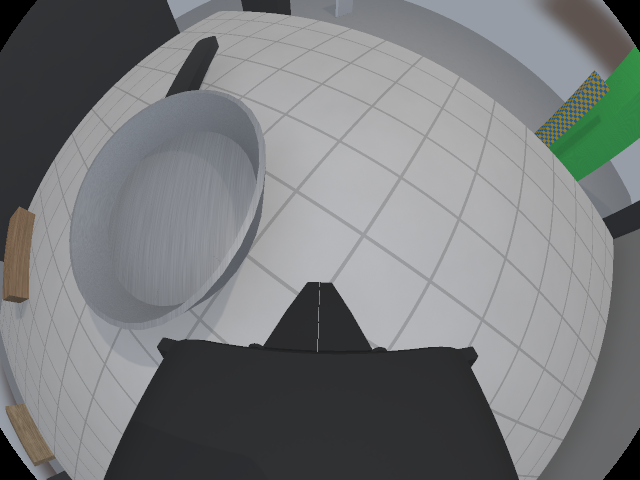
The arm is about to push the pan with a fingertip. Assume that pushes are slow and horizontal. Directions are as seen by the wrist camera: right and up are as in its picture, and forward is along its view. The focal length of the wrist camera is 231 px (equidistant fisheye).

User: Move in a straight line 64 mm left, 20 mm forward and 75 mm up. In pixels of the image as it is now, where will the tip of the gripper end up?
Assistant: (219, 159)

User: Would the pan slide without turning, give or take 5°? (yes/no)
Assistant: no
